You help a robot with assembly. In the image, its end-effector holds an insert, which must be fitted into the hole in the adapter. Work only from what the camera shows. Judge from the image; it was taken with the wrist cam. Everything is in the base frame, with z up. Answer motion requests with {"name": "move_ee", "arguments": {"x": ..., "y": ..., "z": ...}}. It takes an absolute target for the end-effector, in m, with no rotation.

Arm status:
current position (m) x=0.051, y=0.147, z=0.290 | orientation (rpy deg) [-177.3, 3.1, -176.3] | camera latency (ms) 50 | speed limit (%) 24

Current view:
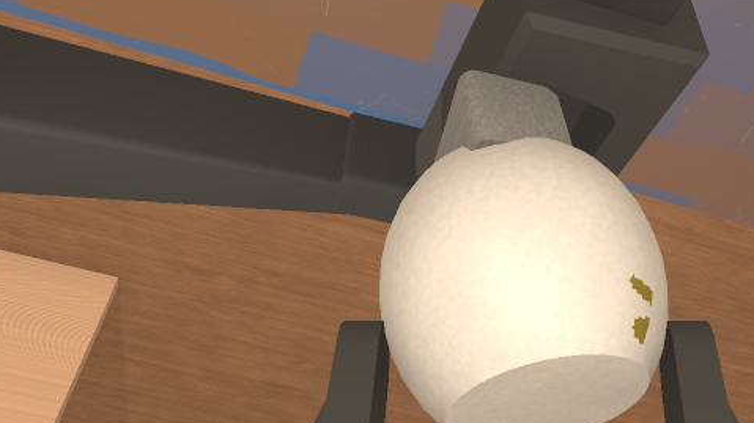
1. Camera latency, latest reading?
50 ms

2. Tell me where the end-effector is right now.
x=0.051, y=0.147, z=0.290
